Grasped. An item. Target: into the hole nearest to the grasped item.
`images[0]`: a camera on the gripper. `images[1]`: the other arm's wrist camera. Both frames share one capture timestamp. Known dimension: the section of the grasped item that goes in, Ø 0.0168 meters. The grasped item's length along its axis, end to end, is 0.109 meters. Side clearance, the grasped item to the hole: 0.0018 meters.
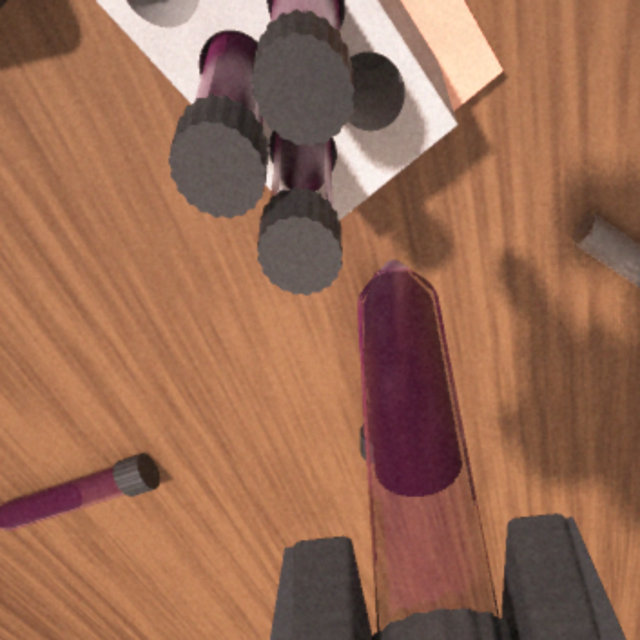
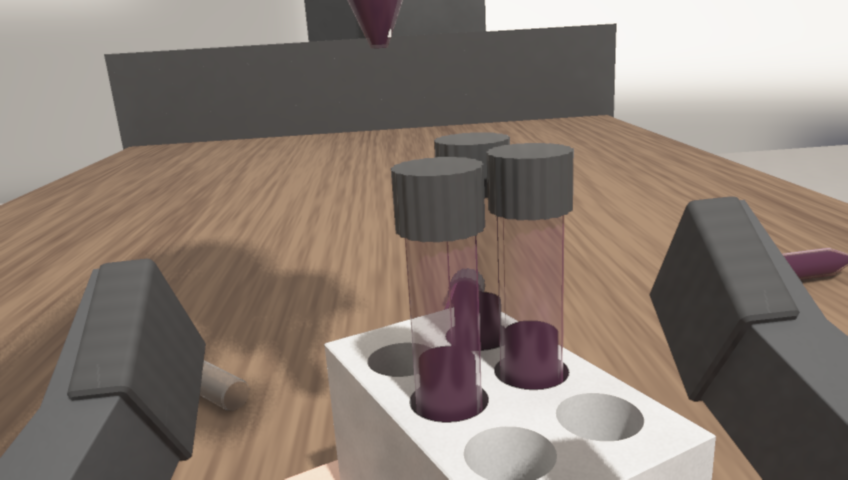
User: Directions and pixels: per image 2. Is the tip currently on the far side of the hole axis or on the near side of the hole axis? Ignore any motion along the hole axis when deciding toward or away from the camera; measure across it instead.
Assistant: Far side

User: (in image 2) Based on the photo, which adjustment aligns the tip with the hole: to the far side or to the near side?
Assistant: Near side

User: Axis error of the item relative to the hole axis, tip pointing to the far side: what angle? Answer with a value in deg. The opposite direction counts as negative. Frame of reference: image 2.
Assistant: 0
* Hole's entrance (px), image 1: [369, 92]
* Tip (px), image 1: [393, 268]
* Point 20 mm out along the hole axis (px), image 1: [373, 121]
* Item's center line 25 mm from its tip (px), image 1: [402, 338]
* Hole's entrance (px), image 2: [402, 358]
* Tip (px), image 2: [379, 48]
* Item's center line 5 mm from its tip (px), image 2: [377, 27]
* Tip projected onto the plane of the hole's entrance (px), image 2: [402, 351]
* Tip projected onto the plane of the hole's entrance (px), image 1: [373, 109]

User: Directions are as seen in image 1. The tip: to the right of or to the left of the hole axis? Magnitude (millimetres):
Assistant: 0 mm
